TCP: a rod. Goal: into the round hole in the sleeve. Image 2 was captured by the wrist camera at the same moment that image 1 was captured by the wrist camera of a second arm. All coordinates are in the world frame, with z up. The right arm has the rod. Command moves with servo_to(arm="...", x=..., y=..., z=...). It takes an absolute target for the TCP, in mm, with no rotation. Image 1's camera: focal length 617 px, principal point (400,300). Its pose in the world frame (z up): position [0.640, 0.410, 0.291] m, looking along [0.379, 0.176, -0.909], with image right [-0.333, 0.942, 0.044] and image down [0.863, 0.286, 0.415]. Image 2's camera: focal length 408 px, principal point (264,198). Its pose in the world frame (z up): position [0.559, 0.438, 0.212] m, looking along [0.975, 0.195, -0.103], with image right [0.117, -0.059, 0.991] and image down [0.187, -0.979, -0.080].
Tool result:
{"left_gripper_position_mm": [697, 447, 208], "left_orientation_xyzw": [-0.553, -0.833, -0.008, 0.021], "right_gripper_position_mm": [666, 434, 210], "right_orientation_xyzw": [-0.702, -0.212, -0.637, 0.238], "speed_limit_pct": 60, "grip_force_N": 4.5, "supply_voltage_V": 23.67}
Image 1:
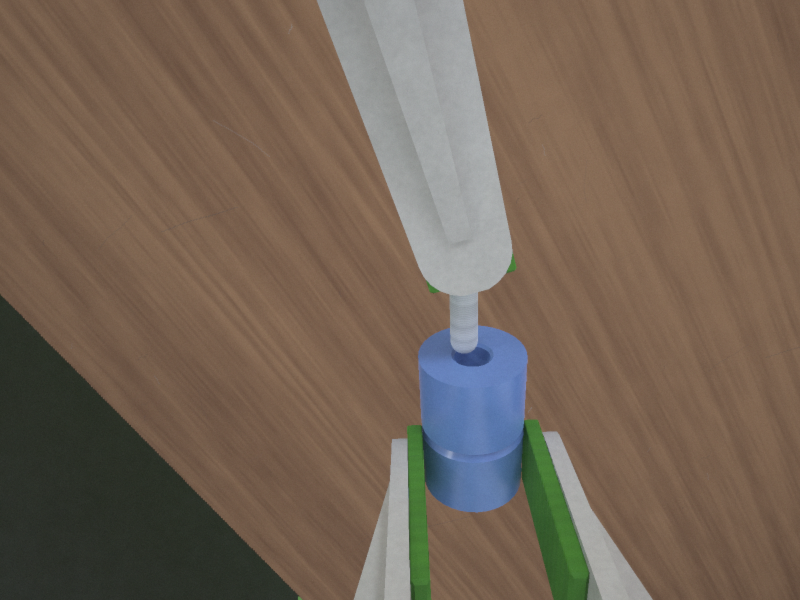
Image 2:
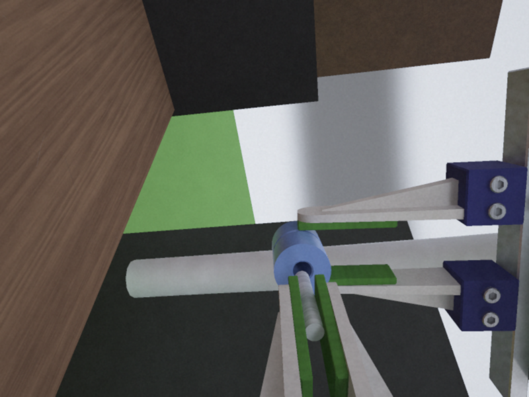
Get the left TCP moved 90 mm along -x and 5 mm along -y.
servo_to(arm="left", x=607, y=442, z=208)
